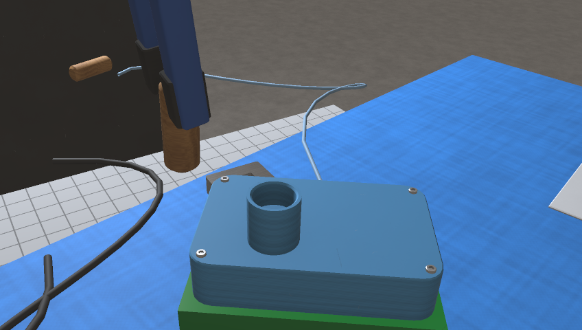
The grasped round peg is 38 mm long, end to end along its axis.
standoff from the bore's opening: 3.8 mm
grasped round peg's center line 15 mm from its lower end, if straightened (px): x=179, y=131
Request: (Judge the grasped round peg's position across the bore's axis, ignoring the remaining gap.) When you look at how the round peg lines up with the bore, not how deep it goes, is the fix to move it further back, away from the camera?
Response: No
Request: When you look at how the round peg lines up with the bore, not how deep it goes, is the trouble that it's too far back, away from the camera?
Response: Yes
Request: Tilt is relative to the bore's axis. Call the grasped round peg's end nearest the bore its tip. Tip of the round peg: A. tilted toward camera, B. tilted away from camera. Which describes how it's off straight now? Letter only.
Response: B
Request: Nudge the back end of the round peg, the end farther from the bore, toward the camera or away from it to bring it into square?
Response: Away from it
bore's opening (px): x=274, y=194
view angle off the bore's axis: 55°
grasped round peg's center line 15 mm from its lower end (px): x=181, y=134
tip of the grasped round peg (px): x=182, y=164
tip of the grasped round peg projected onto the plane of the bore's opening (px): x=183, y=172
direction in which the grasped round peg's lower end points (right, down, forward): [-0.09, 0.77, 0.63]
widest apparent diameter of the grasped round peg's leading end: 26 px
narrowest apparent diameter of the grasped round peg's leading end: 16 px
